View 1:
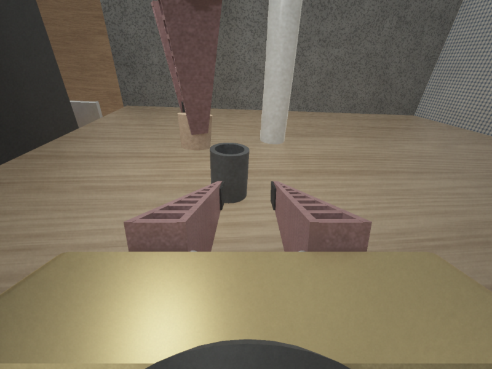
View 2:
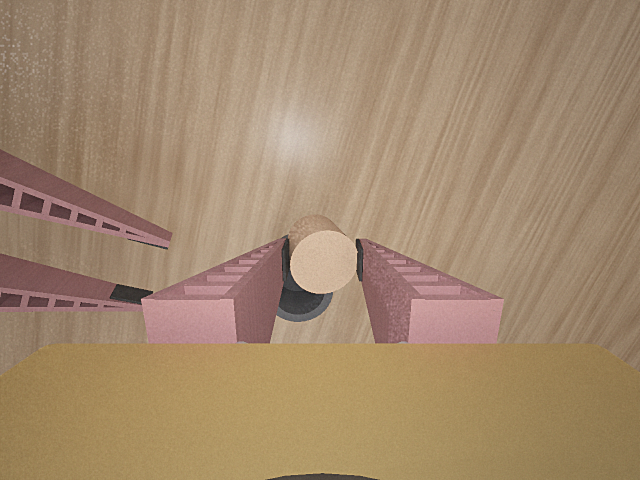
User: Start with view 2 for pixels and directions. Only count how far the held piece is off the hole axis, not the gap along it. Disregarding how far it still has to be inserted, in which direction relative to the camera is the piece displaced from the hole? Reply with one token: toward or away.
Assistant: toward

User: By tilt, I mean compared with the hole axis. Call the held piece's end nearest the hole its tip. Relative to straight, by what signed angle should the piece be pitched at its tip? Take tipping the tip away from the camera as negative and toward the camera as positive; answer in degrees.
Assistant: -4°

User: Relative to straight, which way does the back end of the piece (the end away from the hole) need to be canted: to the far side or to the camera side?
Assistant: Camera side

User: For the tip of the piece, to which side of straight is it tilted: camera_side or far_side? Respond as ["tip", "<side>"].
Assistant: ["tip", "camera_side"]

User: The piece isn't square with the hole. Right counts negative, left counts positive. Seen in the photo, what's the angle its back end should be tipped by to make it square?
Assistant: 6°

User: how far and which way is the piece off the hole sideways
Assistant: 12 mm right
